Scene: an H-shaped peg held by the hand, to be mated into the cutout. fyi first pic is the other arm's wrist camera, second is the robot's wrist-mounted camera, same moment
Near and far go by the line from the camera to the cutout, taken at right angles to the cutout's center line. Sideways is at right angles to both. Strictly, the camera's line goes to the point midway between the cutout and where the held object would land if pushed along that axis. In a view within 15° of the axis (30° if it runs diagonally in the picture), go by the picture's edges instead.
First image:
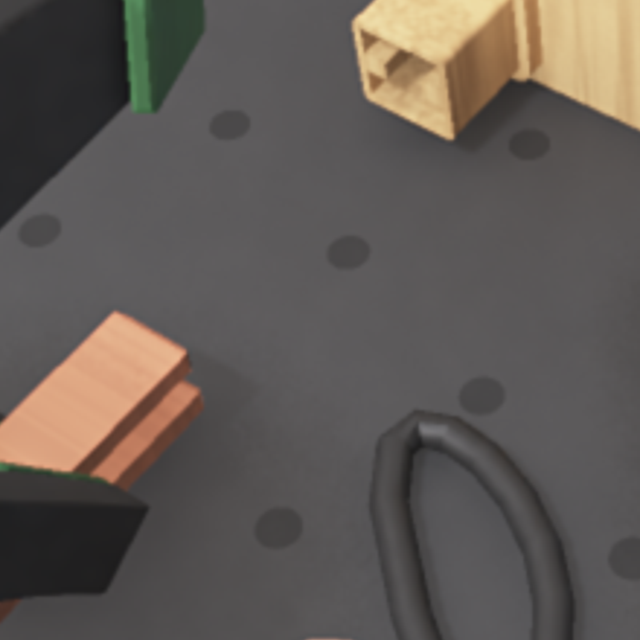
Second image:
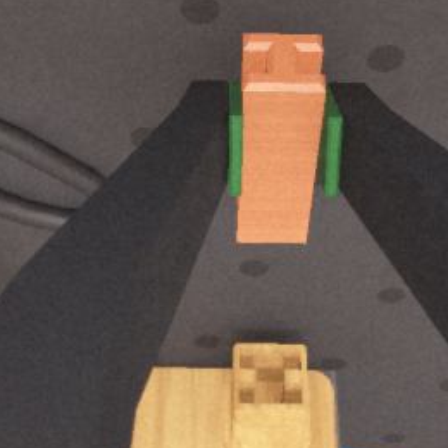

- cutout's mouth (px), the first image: (403, 80)
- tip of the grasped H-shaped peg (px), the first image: (164, 356)
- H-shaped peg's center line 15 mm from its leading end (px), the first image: (88, 433)
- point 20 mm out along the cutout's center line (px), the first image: (319, 164)
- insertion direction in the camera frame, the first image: [0.56, -0.65, 0.52]
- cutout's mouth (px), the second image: (270, 375)
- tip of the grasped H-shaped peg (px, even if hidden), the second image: (270, 218)
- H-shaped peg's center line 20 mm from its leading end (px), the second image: (276, 148)
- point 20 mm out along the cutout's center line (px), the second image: (275, 331)
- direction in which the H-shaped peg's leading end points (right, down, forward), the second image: [-0.02, 0.58, 0.81]
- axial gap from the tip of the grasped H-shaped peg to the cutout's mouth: 57.7 mm
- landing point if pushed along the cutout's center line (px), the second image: (257, 368)
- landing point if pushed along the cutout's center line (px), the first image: (420, 97)

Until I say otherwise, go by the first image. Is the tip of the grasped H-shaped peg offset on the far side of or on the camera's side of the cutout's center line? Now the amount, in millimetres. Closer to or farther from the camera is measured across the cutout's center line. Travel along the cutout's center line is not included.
0.1 mm to the far side

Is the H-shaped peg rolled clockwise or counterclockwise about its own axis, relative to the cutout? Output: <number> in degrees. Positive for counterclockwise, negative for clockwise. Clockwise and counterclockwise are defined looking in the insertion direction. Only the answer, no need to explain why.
0
